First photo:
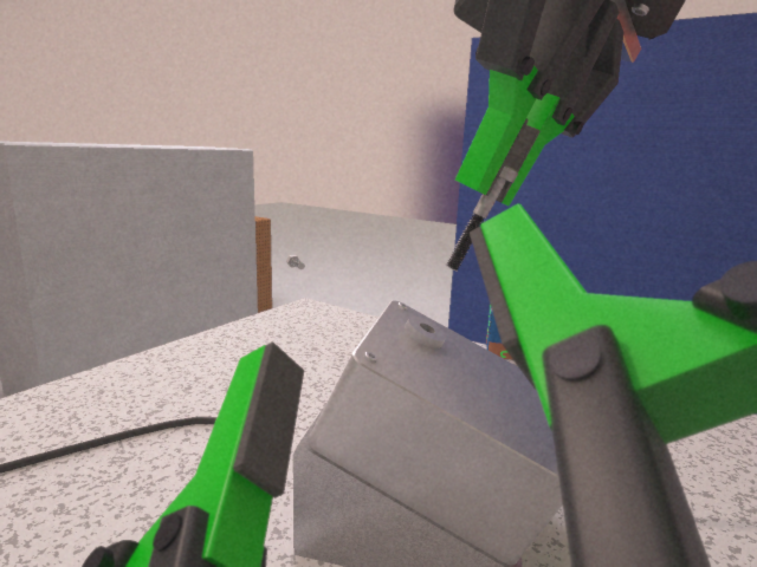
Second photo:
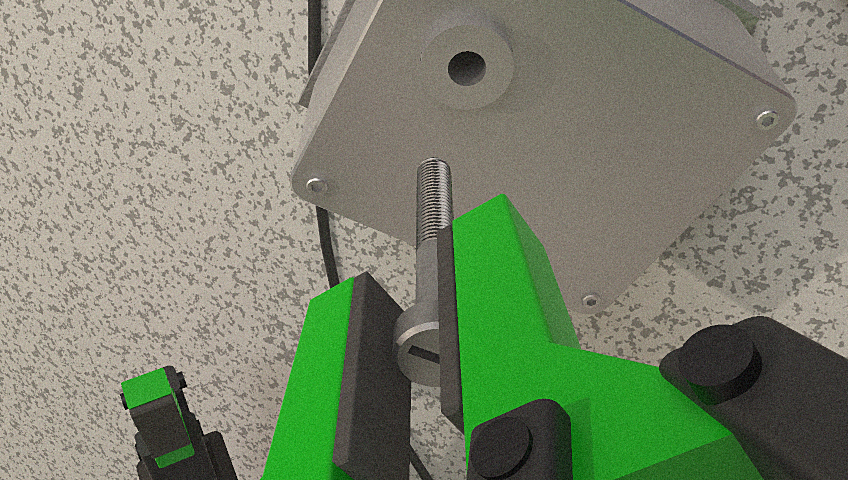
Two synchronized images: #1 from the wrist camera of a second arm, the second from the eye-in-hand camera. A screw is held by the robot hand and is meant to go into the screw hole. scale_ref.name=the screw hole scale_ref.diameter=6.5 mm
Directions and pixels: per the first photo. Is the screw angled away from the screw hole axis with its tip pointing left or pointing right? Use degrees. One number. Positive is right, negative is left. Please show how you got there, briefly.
Tip at (451, 268)
30 mm back along its center line: (493, 188)
If it were straight, that would be at (495, 189)
The difference has a component of 2.3 px left
At about 3.06 px/mm, that's 2.3 / 3.06 = 0.8 mm
Its rear end leans asin(0.8 / 30) = 2° that way, so its tip points right
Answer: 2
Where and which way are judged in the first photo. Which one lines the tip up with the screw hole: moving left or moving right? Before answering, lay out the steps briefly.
Tip at (451, 268), screw hole at (427, 328)
Gap along the axis ≈ 25.8 mm
Pushed straight in, it lands at (417, 328)
Its miss has a component of 8.7 px left
Scale that way ≈ 2.74 px/mm
Offset = 8.7 / 2.74 = 3.2 mm
Answer: Right
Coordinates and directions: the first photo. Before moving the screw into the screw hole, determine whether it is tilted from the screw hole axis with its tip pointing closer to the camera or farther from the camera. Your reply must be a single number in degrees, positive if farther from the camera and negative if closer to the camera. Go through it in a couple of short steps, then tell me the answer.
If it were straight, the screw would be seen about 76° from end-on
It's seen about 81° from end-on
Its rear end leans 81 - 76 = 5° farther from the camera, so its tip points closer to the camera
Answer: -5
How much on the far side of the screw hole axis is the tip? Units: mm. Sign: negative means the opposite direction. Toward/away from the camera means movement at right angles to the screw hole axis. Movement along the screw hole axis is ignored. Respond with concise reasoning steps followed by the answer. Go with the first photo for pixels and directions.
The first photo: tip at (451, 268), screw hole at (427, 328)
The second photo: tip at (433, 171), screw hole at (467, 68)
Let g be the gap along the axis, d the offset away from the first photo's camera, and s the offset to the right in the first photo
s ≈ -3.2 mm
In the first photo it looks 22.2 mm out along the axis: 0.93 g + 0.36 d = 22.2
In the second photo it looks 14.2 mm out along the axis: 0.47 g - 0.73 d + 0.5 s = 14.2
Solving: g = 25.8 mm, d = -5.0 mm
Answer: -5.0
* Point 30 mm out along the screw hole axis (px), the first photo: (467, 259)
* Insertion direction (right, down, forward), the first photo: [-0.43, 0.84, 0.33]
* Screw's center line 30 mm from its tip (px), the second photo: (436, 307)
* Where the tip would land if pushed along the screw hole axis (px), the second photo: (435, 83)
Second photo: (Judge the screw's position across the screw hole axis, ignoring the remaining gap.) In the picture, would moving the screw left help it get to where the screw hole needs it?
No
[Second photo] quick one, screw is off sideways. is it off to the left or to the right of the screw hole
to the left
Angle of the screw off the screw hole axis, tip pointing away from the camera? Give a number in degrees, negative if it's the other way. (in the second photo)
5
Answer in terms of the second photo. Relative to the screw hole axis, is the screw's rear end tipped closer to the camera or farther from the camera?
Closer
